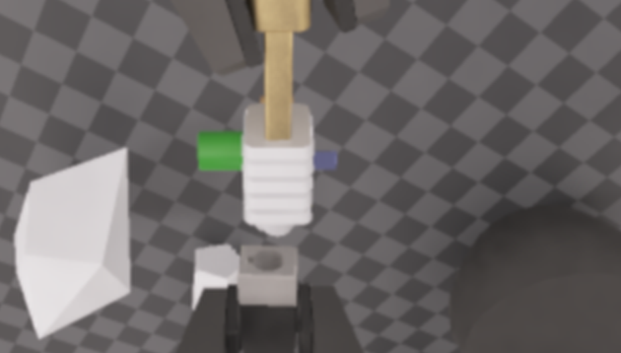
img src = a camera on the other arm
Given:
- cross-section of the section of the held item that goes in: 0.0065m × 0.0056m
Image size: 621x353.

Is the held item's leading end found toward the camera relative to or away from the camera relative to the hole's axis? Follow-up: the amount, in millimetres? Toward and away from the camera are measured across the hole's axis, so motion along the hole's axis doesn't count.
Toward, 1.2 mm
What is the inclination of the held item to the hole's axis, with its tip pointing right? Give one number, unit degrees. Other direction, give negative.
-1
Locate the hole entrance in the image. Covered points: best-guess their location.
(268, 260)
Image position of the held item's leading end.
(277, 227)
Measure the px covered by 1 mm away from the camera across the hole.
3.6
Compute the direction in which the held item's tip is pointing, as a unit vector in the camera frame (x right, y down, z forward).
[0.00, 0.70, 0.72]
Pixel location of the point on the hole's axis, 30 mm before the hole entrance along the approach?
(264, 108)
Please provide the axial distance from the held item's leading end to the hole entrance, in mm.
8.3 mm
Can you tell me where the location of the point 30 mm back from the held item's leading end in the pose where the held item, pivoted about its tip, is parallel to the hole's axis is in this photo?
(276, 58)
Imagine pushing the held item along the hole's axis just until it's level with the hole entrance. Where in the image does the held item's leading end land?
(277, 264)
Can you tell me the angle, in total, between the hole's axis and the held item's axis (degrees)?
2 degrees
